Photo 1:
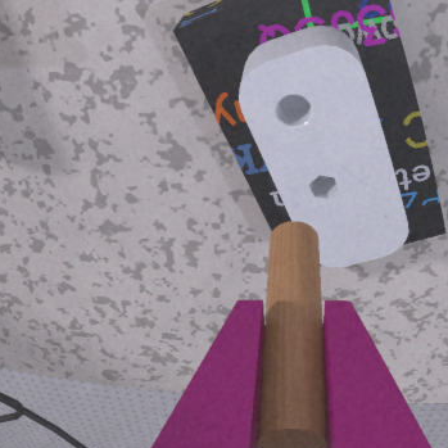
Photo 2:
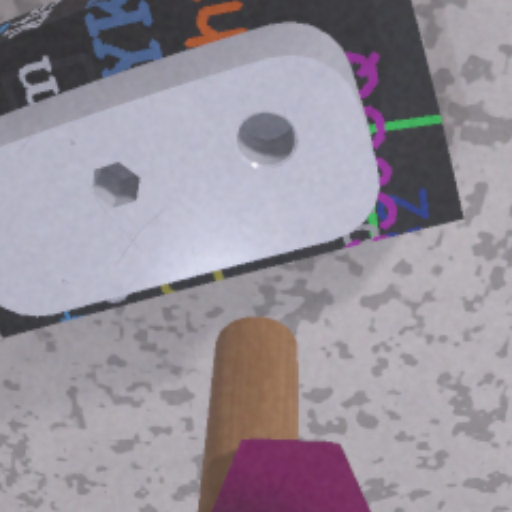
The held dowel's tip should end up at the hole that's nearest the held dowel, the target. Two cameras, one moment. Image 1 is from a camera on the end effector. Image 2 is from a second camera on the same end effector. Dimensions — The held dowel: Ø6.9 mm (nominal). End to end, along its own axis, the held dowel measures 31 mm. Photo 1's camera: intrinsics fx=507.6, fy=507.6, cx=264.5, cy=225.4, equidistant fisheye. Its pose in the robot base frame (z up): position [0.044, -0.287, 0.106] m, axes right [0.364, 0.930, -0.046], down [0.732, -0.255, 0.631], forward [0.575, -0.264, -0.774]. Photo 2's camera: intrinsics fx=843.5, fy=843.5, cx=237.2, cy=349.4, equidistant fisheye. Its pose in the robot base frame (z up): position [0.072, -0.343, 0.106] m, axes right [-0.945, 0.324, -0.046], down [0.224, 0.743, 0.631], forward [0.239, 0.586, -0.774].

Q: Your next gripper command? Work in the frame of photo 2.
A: It's lined up and straight, so slide it straight in.
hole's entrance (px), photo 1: (294, 111)
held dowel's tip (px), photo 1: (294, 240)
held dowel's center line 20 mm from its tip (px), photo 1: (293, 356)
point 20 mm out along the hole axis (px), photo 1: (294, 162)
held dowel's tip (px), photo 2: (256, 349)
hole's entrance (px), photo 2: (265, 140)
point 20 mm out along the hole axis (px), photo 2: (262, 223)
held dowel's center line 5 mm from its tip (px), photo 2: (254, 390)
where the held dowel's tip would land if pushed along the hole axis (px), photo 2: (265, 140)
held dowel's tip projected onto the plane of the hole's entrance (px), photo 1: (294, 111)
